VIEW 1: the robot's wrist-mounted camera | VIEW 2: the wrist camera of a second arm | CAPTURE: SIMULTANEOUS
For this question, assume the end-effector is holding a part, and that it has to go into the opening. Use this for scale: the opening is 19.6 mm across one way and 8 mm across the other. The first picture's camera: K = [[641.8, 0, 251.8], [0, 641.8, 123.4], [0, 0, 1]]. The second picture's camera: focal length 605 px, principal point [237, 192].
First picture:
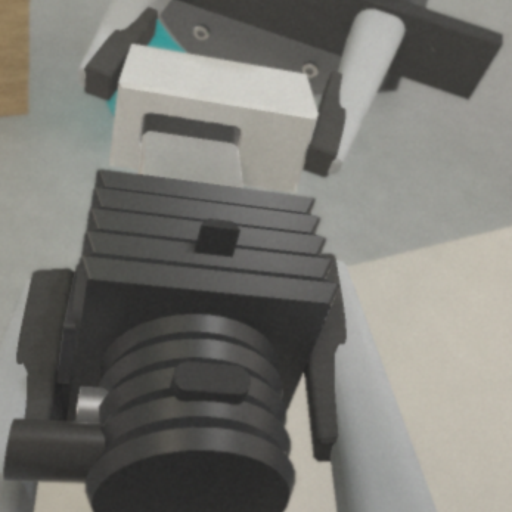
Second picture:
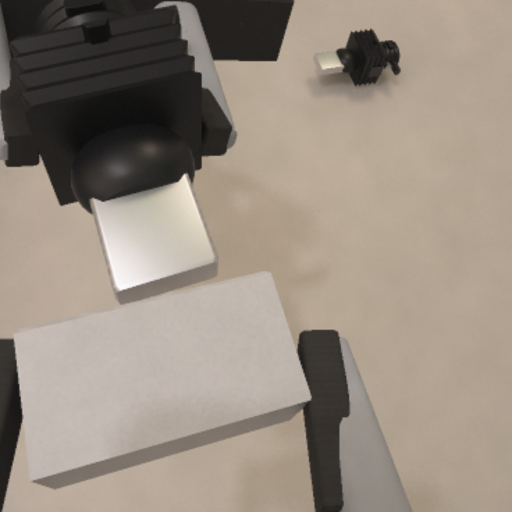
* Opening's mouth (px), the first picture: [190, 137]
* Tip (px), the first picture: [188, 151]
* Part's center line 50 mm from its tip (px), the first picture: [191, 369]
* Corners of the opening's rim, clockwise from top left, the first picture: [143, 112], [241, 128], [234, 161], [139, 147]
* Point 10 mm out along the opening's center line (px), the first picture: [188, 163]
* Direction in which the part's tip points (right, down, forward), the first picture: [-0.09, -0.52, 0.85]
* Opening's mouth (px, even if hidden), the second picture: [175, 309]
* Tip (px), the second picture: [169, 283]
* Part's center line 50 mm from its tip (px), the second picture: [103, 75]
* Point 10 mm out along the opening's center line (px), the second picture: [162, 255]
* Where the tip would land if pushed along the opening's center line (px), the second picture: [175, 310]
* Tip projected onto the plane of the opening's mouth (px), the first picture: [189, 139]
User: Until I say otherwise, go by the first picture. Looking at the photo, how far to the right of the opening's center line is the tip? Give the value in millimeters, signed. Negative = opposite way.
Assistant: 0.0
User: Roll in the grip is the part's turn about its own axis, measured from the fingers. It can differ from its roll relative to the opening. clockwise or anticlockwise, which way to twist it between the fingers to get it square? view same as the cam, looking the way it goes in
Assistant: anticlockwise
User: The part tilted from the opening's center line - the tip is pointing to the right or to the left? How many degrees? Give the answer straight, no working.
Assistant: Left, 3°
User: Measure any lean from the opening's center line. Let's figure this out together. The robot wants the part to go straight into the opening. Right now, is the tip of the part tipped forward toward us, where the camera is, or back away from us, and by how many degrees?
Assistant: Forward toward us, 4 degrees.
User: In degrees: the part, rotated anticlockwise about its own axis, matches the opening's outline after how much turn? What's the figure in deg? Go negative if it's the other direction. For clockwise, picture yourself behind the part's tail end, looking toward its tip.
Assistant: +1
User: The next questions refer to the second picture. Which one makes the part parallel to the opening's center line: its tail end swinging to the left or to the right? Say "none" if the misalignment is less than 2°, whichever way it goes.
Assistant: Right
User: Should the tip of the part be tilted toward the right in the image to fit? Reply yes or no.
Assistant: no
